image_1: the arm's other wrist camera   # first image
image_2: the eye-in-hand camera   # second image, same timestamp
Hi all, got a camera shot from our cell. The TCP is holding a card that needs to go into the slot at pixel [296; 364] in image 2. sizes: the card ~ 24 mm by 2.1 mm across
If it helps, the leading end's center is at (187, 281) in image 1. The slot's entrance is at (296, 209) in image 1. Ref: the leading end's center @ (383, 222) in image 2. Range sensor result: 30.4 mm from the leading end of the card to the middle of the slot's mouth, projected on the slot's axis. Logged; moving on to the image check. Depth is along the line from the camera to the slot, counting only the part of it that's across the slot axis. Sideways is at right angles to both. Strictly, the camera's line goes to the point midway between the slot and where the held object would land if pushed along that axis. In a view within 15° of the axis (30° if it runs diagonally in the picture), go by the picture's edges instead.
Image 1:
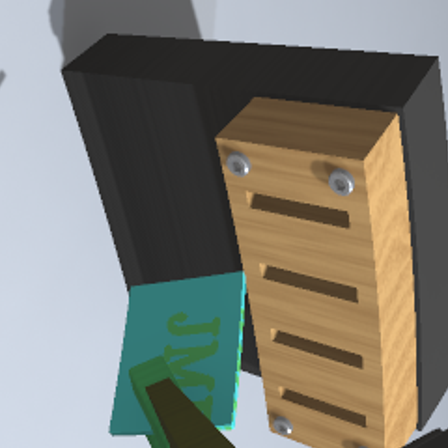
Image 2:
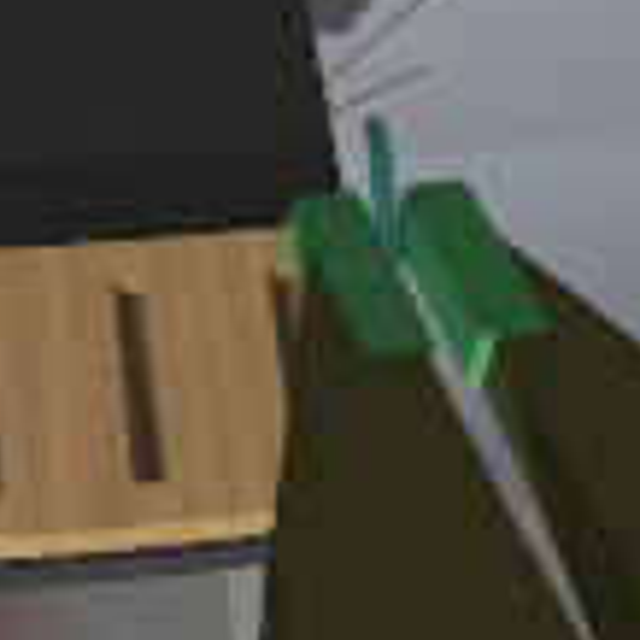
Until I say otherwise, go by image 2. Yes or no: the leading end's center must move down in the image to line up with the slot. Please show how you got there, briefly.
Leading end at (383, 222), slot at (296, 364)
Gap along the axis ≈ 30.4 mm
Pushed straight in, it lands at (305, 305)
Its miss has a component of 57.0 px up in the image
Scale that way ≈ 7.55 px/mm
Offset = 57.0 / 7.55 = 7.5 mm
Final answer: Yes

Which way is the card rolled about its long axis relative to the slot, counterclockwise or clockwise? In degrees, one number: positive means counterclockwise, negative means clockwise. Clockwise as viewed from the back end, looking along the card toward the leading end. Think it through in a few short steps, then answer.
Across its leading end, its midline runs from (374, 223) to (392, 221)
Matched to the slot, that would run from (374, 223) to (392, 221)
So it's rolled about 0°
Final answer: 0

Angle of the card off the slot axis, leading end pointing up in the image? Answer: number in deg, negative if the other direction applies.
26
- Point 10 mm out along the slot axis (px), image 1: (273, 237)
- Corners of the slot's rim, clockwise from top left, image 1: (245, 191), (348, 211), (350, 229), (248, 207)
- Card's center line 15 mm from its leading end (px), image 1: (180, 349)
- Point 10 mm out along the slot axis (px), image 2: (320, 341)
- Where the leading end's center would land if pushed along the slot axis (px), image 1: (266, 195)

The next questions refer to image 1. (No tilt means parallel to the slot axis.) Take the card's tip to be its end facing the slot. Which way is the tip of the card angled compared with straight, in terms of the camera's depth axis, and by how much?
Away from the camera, 2°

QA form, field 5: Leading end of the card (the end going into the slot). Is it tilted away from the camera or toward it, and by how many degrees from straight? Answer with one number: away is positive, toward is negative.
2°
